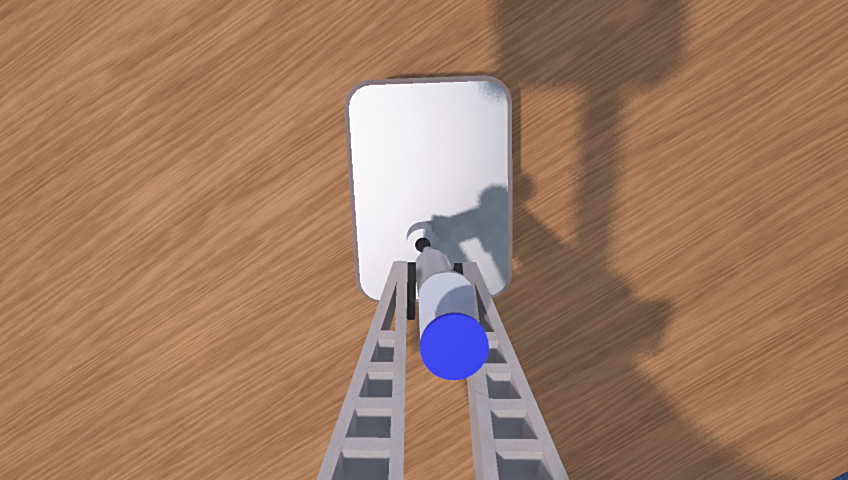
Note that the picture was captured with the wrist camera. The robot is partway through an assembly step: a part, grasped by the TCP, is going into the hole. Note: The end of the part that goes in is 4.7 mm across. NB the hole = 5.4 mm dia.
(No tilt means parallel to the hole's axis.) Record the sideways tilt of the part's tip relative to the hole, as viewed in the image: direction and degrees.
Left, 2°
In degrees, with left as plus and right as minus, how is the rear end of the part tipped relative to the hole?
-2°
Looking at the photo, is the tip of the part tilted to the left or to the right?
To the left.
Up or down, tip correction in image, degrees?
Up 3°
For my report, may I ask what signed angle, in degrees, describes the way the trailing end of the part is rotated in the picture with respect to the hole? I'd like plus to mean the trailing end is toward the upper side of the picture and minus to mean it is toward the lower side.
+3°
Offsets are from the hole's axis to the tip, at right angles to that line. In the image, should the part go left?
Yes
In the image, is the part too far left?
No
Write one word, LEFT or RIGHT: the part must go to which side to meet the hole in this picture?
LEFT
